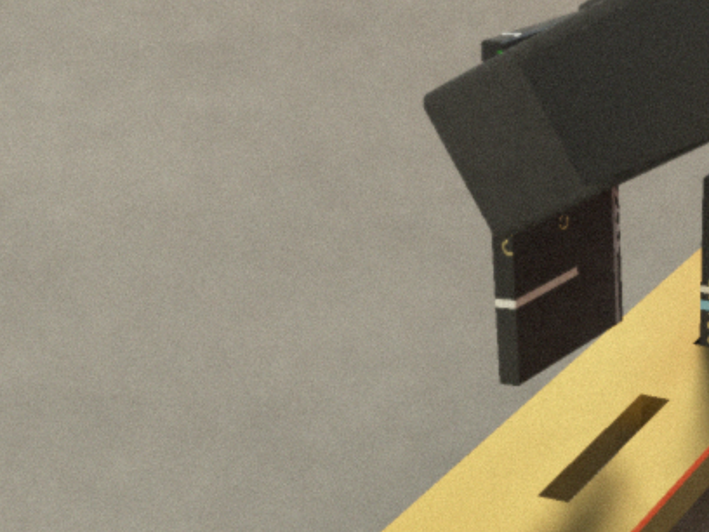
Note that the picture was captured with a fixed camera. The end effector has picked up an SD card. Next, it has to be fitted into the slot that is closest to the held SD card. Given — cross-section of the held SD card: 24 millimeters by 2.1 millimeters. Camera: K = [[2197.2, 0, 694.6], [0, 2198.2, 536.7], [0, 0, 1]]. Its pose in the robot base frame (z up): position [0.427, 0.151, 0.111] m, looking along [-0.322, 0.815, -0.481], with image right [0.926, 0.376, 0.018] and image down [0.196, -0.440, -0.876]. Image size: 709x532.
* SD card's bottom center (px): (564, 352)
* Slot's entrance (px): (606, 445)
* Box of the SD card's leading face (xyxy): [499, 320, 623, 386]
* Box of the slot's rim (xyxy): [536, 393, 670, 502]
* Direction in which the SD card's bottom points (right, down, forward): [0.02, 0.93, 0.36]
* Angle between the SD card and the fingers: 64 deg
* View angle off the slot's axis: 64 deg
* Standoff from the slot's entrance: 9.3 mm
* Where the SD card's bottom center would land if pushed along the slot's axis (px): (565, 437)
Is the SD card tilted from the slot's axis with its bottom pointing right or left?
Right
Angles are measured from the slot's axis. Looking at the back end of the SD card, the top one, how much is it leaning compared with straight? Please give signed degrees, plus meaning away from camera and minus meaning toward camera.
+8°
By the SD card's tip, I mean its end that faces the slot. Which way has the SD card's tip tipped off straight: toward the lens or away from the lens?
Toward the lens, by 8°.
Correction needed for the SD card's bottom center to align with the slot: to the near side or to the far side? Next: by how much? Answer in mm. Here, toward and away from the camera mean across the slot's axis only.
2.0 mm to the near side
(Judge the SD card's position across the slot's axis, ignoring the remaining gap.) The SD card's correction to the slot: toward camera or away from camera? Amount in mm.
Toward camera, 2.0 mm.
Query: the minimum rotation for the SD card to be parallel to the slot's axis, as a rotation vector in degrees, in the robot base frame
[6, 5, 0]
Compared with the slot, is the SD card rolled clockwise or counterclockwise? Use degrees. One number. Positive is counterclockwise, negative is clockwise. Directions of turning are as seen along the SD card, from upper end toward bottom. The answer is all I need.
0
